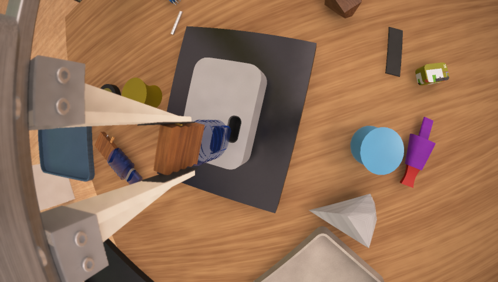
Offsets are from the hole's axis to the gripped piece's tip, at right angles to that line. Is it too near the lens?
No

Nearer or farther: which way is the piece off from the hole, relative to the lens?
Farther

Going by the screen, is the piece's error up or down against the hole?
The error is down on the screen.

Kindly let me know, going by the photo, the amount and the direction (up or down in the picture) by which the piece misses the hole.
Down, 6 mm

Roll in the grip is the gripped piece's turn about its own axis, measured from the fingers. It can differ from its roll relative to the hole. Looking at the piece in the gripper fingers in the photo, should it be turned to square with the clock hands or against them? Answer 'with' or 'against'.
against

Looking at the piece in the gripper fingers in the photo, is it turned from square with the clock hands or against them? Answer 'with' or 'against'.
with

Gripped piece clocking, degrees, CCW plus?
-16.3°
